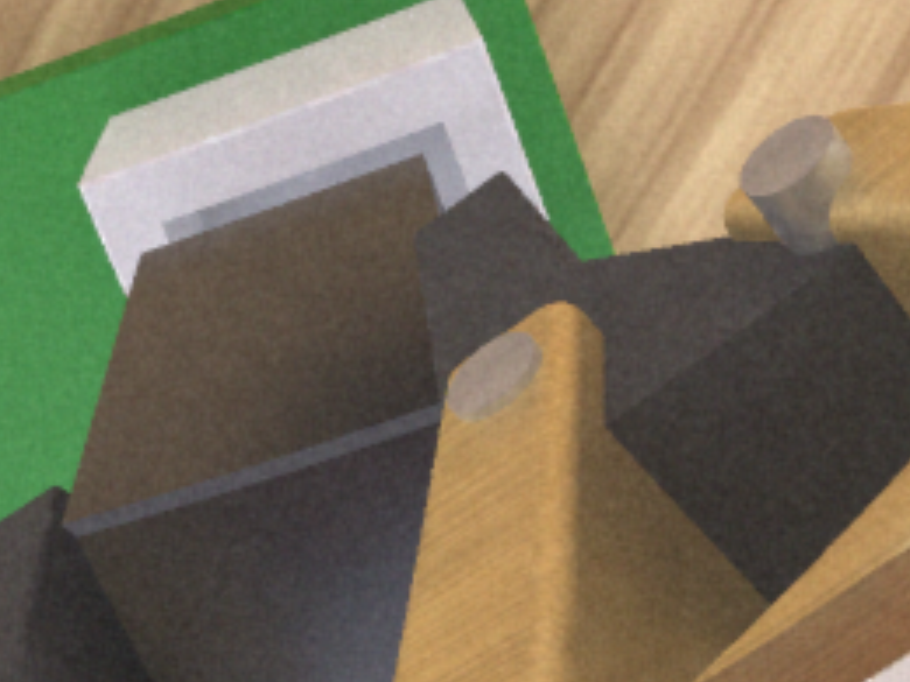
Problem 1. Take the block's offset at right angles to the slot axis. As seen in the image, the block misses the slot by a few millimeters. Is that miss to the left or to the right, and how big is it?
To the left, 1.8 mm
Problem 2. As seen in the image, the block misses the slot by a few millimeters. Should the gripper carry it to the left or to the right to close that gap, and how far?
To the right, 1.8 mm
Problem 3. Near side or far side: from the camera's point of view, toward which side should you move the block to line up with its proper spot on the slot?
Far side
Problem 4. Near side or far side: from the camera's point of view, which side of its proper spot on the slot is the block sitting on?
Near side
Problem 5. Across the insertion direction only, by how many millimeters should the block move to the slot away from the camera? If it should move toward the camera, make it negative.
+2.2 mm
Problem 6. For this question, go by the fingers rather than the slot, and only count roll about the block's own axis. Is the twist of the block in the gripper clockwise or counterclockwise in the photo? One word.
clockwise
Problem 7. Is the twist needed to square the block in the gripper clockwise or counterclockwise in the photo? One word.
counterclockwise
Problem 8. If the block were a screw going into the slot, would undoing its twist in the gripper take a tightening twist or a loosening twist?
It would take a loosening twist of 18 degrees.
